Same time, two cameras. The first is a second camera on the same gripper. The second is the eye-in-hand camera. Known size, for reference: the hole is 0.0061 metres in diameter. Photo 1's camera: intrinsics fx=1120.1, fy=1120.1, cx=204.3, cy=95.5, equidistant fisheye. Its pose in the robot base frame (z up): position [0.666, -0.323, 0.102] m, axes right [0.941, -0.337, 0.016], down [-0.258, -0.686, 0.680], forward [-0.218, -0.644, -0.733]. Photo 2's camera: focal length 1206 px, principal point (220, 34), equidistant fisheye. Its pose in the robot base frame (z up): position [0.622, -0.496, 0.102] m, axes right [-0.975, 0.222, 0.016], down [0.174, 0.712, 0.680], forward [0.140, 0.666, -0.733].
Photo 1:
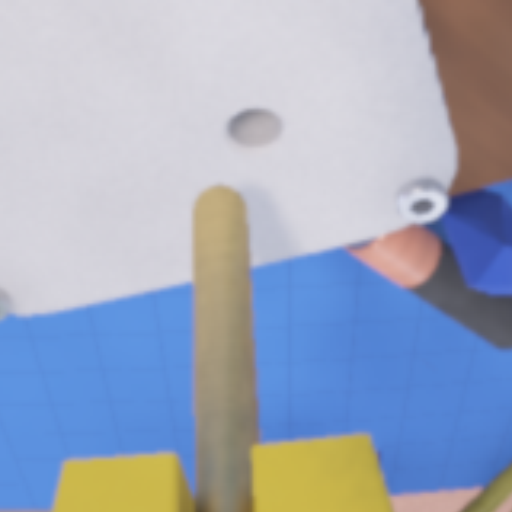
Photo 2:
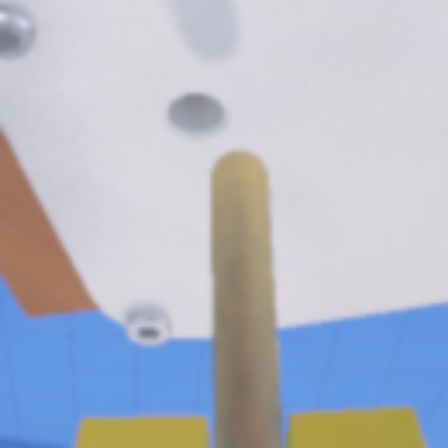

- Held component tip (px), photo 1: (219, 192)
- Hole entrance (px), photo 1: (255, 132)
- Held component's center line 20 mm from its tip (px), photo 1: (224, 348)
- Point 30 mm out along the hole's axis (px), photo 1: (271, 362)
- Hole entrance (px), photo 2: (195, 117)
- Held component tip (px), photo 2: (238, 157)
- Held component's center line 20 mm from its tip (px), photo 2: (244, 324)
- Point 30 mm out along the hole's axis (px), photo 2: (196, 362)
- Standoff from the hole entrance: 7.0 mm
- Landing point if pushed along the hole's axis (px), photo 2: (236, 106)
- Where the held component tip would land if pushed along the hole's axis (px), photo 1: (217, 145)

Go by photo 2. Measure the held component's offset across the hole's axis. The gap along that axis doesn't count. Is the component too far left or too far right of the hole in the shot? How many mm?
Right, 4.4 mm

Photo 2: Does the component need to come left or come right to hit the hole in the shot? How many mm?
Left, 4.4 mm
